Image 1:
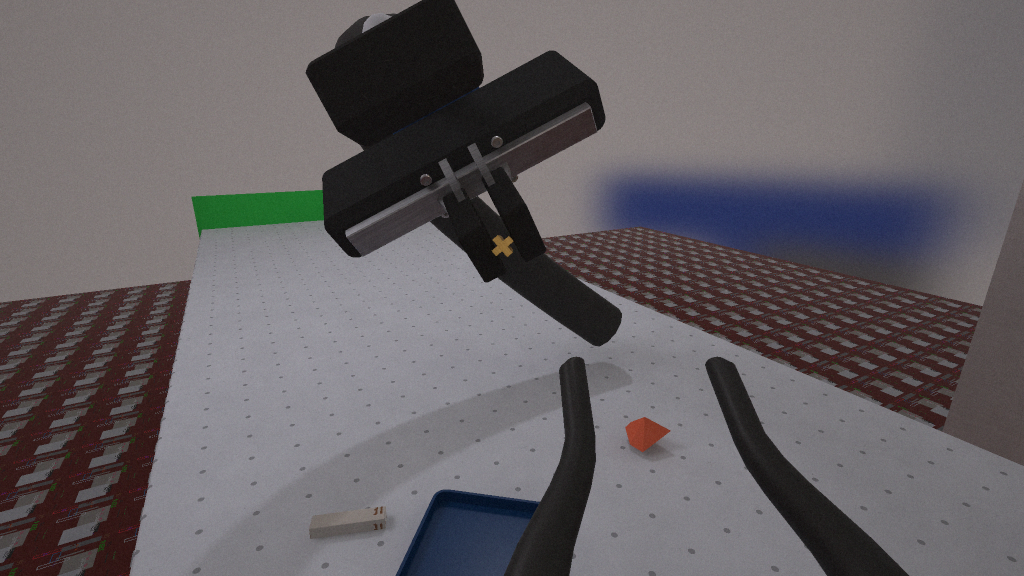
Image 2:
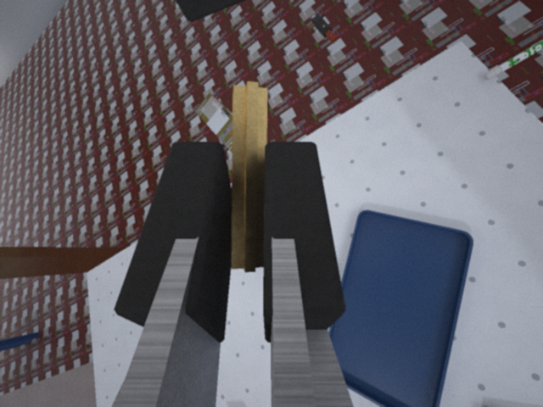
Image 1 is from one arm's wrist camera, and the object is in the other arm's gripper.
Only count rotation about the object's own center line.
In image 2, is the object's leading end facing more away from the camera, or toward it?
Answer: away
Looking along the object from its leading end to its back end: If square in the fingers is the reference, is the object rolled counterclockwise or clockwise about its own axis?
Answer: counterclockwise
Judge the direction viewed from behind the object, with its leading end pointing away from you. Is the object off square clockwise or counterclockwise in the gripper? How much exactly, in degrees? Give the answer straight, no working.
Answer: 13° clockwise
